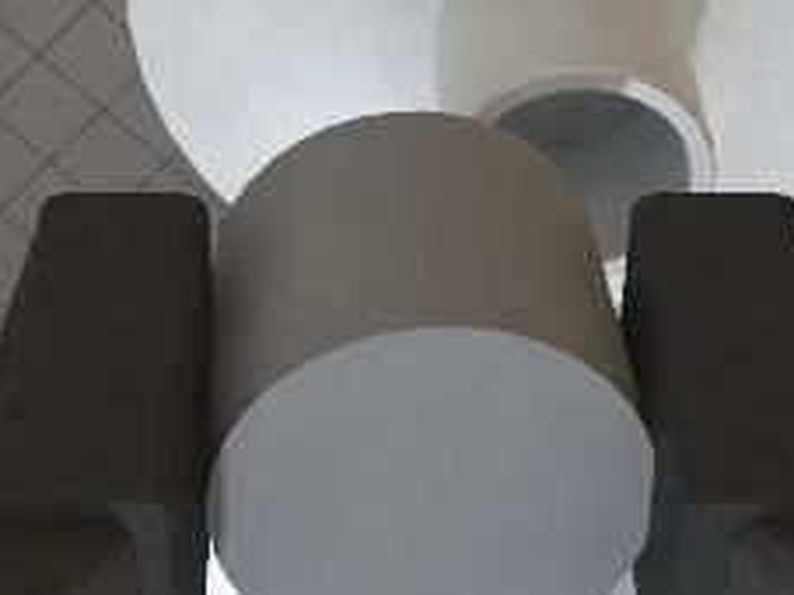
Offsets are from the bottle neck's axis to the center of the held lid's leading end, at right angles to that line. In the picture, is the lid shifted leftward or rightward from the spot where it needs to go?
It's shifted leftward.
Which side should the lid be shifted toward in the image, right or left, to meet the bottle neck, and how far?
Right, 11.5 mm
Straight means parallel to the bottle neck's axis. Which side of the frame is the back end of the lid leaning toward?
Right
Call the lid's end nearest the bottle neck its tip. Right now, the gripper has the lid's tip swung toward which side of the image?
Left
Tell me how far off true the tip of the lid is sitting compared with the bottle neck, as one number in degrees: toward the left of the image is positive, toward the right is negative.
4°
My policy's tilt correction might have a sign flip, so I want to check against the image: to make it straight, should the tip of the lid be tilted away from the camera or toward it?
The tip should be tilted toward the camera.
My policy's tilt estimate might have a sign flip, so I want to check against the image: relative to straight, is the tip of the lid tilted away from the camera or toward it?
The tip is tilted away from the camera.
